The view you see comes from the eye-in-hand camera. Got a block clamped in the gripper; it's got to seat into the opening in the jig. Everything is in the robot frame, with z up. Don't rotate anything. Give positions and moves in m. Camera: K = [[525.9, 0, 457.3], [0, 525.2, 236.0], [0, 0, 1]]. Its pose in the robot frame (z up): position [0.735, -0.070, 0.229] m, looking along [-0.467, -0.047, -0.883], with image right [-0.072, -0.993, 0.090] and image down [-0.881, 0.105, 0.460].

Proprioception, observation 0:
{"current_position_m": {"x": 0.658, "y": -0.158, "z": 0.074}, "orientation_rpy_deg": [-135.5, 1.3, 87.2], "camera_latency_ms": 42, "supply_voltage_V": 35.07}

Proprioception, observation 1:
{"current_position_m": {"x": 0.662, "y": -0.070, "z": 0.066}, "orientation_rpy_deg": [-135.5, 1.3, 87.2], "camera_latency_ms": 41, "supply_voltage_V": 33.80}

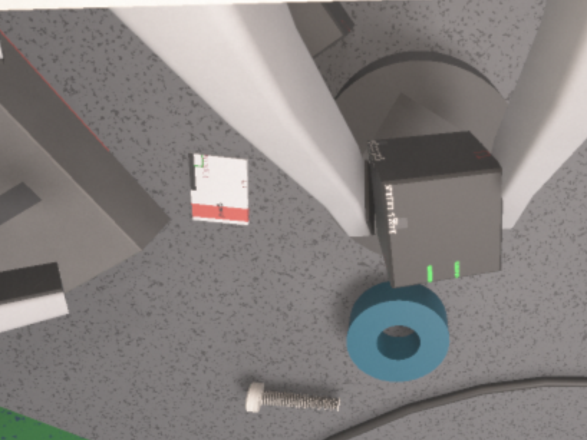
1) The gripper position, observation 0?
{"x": 0.658, "y": -0.158, "z": 0.074}
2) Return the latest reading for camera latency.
41 ms
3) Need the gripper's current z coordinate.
0.066 m
